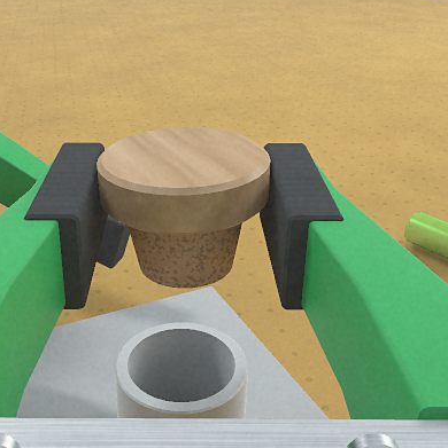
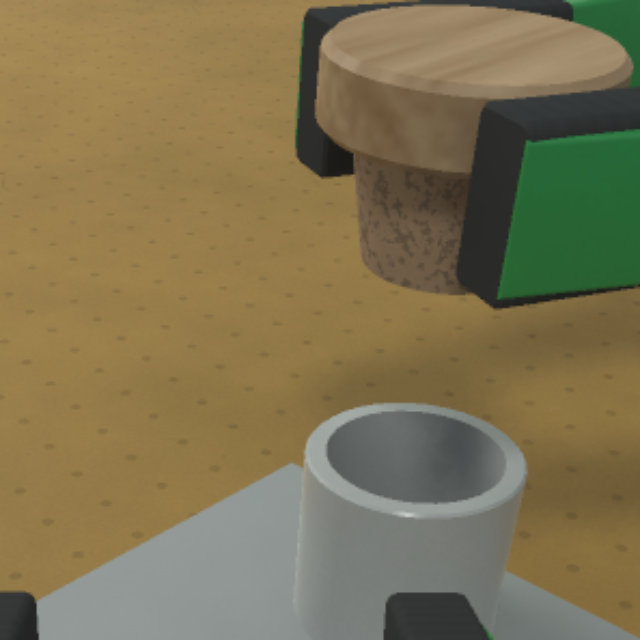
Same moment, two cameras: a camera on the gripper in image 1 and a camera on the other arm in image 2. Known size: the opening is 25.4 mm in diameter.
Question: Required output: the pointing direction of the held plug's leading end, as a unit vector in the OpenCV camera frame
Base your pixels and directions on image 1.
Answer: [0.03, 0.92, 0.39]

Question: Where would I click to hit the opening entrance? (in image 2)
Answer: (415, 454)

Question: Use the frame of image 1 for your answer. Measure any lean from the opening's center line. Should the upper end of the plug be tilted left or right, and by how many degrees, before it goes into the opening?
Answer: Right, 2 degrees

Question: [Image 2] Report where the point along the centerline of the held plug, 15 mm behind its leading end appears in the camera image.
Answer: (460, 136)

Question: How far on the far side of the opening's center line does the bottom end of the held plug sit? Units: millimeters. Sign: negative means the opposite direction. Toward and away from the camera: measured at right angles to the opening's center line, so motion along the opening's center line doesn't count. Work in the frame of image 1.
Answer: 0

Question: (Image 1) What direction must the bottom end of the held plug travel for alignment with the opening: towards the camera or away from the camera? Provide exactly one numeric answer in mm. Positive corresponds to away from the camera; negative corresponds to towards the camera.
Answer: 0

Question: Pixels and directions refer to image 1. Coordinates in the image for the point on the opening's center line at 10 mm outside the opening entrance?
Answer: (181, 327)

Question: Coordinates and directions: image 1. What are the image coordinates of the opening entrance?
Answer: (181, 362)

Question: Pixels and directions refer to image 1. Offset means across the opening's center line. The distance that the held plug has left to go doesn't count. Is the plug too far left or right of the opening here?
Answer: right

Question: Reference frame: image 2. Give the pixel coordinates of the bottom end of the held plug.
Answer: (440, 260)

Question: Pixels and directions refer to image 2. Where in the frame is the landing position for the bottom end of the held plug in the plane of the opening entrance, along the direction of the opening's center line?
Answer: (412, 450)

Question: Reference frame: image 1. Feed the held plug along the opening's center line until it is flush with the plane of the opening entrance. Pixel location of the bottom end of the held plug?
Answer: (185, 362)

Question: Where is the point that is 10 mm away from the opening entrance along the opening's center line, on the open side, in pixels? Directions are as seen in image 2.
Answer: (425, 390)

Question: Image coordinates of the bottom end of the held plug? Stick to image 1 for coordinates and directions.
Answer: (186, 261)
